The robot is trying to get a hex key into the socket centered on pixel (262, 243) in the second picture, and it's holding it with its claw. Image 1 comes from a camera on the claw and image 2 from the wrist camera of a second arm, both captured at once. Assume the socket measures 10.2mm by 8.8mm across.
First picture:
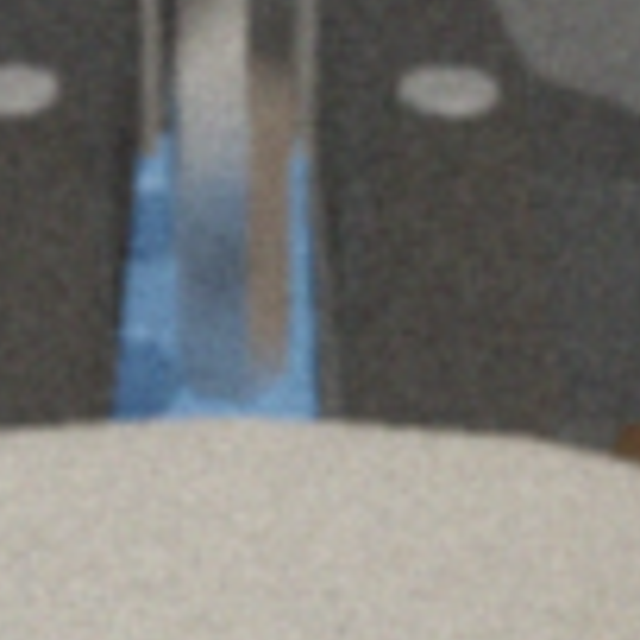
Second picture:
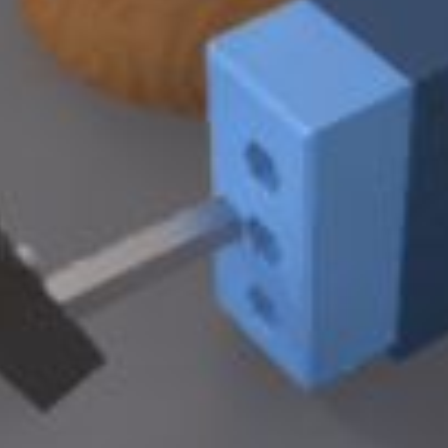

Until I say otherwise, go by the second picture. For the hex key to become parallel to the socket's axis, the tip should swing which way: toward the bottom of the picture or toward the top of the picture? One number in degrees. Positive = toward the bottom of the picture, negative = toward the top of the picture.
-1
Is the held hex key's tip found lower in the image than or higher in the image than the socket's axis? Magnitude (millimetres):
Higher, 6.5 mm
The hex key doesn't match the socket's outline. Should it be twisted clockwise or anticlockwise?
anticlockwise
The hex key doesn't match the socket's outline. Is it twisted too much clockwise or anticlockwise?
clockwise
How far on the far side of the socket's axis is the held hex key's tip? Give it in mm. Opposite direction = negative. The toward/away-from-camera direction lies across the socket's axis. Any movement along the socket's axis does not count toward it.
+6.1
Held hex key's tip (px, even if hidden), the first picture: (233, 365)
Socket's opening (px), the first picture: (125, 376)
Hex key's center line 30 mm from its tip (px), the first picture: (230, 106)
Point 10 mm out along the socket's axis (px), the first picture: (116, 297)
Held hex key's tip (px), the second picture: (229, 216)
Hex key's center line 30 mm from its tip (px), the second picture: (75, 291)
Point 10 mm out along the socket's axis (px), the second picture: (212, 269)
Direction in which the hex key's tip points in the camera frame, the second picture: [0.84, -0.40, 0.37]
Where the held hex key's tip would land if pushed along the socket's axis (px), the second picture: (231, 215)
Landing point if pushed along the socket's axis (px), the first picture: (233, 367)
